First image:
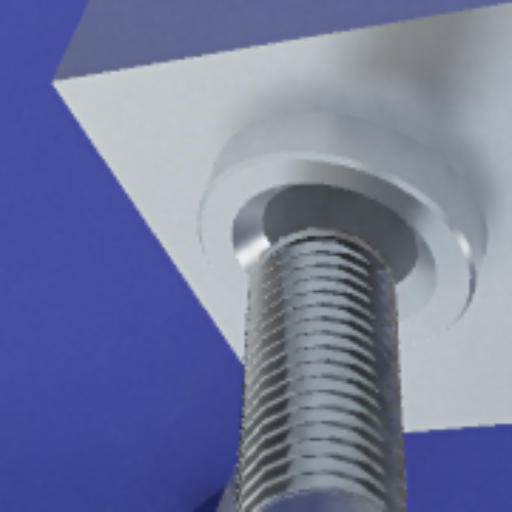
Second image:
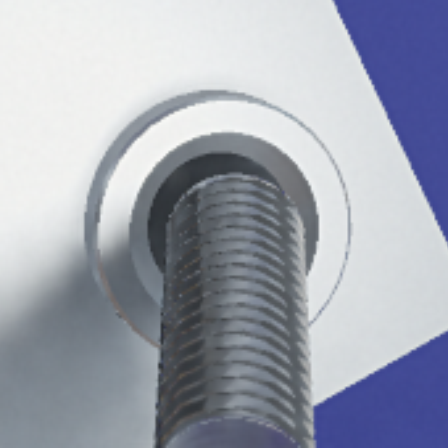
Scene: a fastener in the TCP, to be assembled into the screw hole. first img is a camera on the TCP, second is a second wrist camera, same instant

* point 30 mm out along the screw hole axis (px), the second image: (320, 296)
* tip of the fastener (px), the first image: (322, 290)
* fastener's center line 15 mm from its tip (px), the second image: (234, 331)
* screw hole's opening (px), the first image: (333, 256)
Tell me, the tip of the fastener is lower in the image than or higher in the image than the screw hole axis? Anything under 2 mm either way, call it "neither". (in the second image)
neither
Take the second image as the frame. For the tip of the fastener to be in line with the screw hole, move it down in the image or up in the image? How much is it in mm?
0.3 mm down
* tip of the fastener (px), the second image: (235, 232)
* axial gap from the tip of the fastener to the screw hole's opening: 3.3 mm
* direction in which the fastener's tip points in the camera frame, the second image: [0.04, -0.31, 0.95]
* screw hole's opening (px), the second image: (225, 230)
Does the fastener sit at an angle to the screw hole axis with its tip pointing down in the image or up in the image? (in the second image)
up
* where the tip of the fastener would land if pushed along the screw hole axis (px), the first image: (332, 259)
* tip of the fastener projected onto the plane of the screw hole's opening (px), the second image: (226, 226)
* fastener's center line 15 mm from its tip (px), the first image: (321, 396)
